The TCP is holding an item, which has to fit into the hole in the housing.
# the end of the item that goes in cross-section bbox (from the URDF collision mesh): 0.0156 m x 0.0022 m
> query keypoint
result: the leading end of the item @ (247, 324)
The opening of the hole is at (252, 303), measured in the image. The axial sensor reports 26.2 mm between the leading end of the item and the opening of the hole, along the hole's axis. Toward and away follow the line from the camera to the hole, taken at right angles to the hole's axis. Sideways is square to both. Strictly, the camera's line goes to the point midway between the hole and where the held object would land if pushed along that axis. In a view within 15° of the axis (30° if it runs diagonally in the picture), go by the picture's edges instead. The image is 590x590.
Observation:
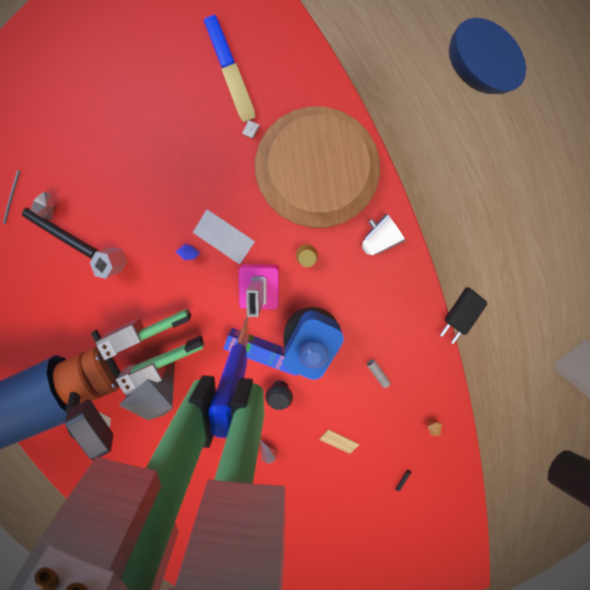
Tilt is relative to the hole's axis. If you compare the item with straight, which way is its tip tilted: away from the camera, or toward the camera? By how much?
Away from the camera, 7.7 degrees
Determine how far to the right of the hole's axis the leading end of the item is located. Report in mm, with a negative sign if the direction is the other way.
3.7
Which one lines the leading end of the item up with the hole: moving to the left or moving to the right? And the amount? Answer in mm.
3.7 mm left
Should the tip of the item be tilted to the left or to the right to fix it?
The tip should be tilted to the right.
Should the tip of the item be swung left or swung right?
It should be swung right.
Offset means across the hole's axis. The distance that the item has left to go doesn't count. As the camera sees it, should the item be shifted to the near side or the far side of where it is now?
the near side
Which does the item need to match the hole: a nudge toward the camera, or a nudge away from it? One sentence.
It needs a nudge toward the camera.
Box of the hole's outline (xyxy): [249, 293, 255, 314]
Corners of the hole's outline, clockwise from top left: (249, 293), (255, 293), (255, 314), (249, 314)
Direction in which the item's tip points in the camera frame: [-0.07, -0.17, 0.98]
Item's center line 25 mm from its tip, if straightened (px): (242, 337)
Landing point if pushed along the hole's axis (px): (252, 313)
